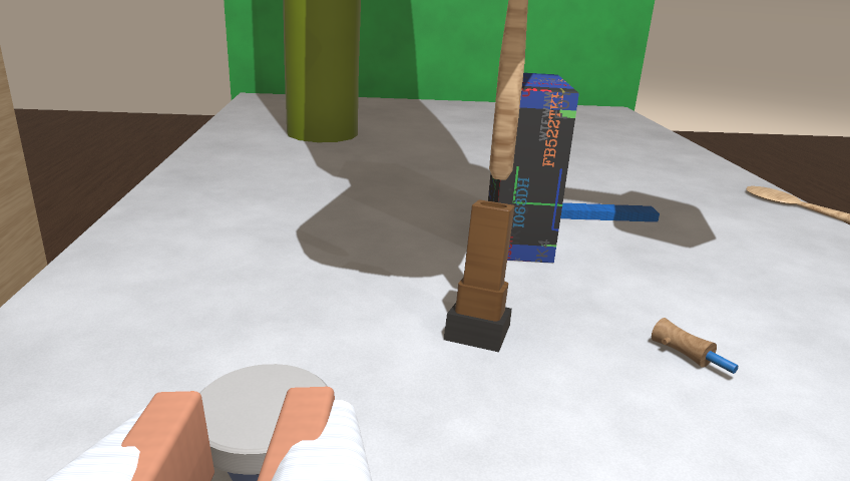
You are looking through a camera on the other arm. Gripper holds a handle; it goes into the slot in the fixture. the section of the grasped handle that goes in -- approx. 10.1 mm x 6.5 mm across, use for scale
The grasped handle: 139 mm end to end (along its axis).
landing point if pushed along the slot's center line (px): [496, 203]
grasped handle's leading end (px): [499, 178]
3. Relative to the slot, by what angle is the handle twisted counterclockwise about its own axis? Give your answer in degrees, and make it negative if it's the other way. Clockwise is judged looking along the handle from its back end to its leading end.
6.2
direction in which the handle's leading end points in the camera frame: [-0.05, 0.92, 0.39]
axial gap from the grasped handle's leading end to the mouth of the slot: 0.0110 m
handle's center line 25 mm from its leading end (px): [505, 120]
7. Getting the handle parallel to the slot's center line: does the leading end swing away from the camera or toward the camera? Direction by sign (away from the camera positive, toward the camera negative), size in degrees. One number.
-7.2
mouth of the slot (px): [493, 204]
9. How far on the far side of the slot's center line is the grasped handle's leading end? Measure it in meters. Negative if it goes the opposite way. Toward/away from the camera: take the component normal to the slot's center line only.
0.0042
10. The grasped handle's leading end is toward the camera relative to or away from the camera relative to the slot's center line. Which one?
away
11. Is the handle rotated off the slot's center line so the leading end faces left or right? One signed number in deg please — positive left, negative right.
-1.3
